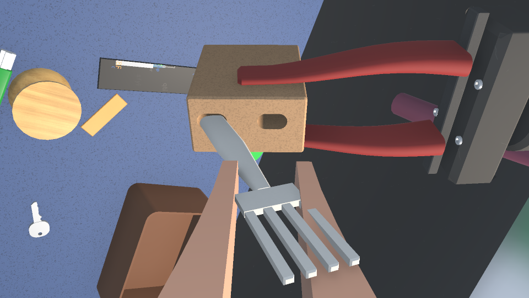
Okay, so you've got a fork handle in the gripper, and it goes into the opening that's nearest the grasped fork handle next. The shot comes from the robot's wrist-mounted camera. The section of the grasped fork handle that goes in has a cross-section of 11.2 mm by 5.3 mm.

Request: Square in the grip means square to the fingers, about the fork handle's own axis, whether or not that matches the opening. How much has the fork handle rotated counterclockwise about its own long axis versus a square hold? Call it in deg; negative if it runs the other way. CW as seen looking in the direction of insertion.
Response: 2
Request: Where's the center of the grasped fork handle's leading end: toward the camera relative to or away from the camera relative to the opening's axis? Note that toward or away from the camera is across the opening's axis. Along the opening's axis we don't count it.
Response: toward
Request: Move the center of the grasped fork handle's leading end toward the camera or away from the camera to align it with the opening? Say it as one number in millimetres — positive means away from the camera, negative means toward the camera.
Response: 9.5
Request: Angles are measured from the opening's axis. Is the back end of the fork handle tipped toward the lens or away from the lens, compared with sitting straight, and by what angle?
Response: Toward the lens, 18°
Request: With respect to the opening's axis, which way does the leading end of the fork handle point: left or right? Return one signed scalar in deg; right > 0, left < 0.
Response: -16
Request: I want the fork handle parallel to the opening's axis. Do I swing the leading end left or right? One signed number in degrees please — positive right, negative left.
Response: 16
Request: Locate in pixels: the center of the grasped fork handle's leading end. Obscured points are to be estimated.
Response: (210, 119)
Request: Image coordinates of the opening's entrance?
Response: (211, 121)
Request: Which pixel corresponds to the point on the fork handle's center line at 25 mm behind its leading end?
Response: (224, 138)
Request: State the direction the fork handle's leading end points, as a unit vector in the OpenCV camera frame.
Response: [-0.34, -0.36, 0.87]
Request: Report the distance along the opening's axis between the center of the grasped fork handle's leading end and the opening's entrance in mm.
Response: 13.0 mm
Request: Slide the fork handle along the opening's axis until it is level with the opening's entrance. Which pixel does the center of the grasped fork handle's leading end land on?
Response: (213, 104)
